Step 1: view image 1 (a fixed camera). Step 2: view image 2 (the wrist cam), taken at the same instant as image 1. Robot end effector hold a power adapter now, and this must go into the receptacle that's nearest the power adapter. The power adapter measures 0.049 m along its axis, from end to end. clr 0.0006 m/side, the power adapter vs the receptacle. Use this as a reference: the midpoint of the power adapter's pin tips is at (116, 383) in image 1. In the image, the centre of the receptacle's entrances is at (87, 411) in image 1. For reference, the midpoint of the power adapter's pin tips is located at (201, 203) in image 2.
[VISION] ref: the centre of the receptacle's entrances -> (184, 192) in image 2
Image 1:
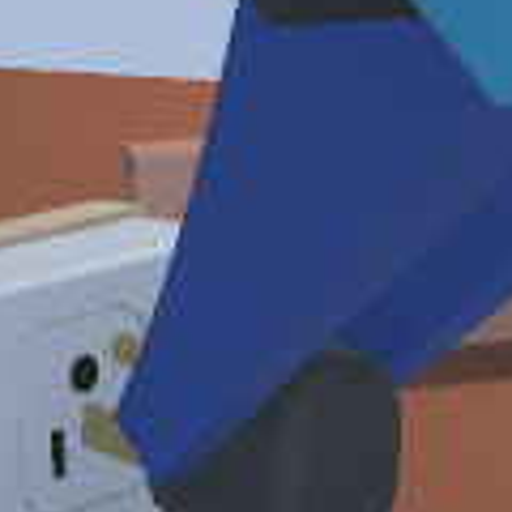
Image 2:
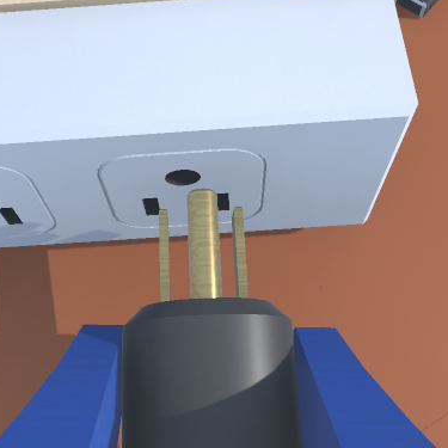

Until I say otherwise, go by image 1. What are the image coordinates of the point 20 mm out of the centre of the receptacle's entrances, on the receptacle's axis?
(177, 429)
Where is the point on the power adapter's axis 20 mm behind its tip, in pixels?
(207, 416)
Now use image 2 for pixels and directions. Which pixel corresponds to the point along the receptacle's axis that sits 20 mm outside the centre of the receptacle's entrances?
(190, 304)
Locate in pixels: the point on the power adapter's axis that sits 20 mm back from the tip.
(206, 325)
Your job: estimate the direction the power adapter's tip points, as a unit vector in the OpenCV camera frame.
[-0.04, -0.93, 0.36]
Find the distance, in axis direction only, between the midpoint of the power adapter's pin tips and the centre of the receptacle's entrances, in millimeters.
4.2
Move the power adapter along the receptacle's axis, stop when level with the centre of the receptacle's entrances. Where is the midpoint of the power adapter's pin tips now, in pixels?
(199, 180)
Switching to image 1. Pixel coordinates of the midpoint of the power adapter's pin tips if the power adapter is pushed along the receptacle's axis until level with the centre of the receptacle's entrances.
(98, 379)
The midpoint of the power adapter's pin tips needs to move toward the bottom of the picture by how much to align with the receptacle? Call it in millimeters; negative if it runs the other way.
5.1
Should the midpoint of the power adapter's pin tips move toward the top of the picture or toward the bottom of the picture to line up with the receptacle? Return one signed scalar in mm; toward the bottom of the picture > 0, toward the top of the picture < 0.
5.1
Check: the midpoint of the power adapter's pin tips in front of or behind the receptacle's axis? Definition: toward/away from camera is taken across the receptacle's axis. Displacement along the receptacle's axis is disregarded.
behind
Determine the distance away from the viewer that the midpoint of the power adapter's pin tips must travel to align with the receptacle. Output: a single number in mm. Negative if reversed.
-1.0
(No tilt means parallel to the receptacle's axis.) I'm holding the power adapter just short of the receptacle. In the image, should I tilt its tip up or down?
Down
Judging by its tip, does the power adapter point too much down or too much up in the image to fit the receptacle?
up
